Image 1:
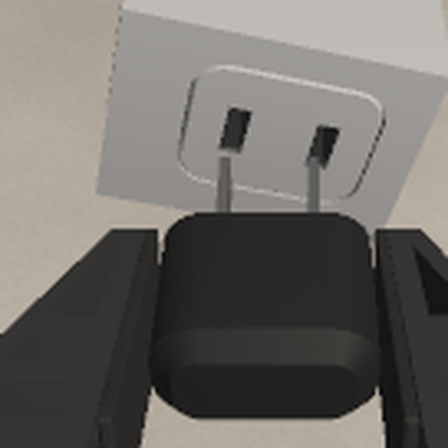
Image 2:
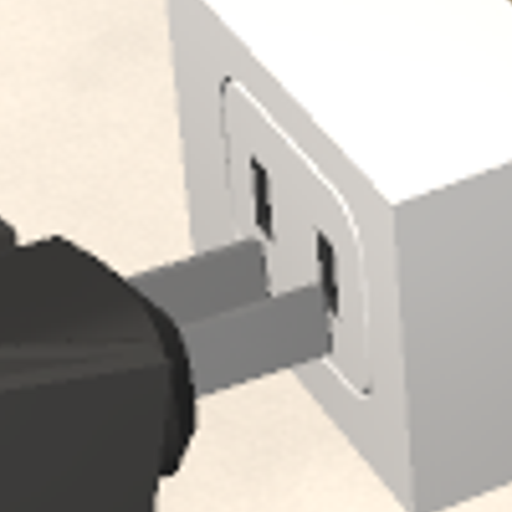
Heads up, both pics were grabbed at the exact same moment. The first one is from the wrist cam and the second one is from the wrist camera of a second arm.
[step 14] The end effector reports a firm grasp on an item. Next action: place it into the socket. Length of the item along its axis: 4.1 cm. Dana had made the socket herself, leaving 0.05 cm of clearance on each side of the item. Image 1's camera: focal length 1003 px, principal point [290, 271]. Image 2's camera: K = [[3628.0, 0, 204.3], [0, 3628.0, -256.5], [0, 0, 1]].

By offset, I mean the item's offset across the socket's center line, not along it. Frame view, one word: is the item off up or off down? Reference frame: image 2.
down
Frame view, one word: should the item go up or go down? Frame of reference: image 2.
up
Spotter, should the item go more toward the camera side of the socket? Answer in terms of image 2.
Yes
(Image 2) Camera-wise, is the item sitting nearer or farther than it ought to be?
farther
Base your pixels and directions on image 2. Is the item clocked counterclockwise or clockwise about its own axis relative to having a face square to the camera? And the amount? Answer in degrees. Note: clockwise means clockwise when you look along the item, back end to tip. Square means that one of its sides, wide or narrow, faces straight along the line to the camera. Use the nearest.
26.1 degrees clockwise
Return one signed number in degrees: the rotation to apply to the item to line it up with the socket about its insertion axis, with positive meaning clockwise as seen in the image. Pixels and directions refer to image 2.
13.8
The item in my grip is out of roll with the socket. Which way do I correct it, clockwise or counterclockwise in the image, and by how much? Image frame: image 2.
Clockwise, by 13.8°.
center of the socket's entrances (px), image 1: [278, 139]
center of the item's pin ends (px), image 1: [269, 172]
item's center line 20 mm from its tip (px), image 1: [267, 268]
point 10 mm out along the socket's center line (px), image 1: [277, 187]
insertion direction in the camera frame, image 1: [0.01, -0.75, 0.66]
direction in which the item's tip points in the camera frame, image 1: [0.00, -0.71, 0.70]
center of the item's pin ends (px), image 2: [295, 293]
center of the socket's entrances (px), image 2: [294, 235]
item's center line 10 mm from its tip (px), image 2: [194, 326]
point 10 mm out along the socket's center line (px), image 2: [192, 273]
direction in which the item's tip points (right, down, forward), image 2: [0.90, -0.23, 0.37]
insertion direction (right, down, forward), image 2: [0.90, -0.28, 0.34]
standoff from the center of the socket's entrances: 0.4 mm
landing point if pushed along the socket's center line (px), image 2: [299, 292]
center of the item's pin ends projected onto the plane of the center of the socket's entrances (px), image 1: [269, 170]
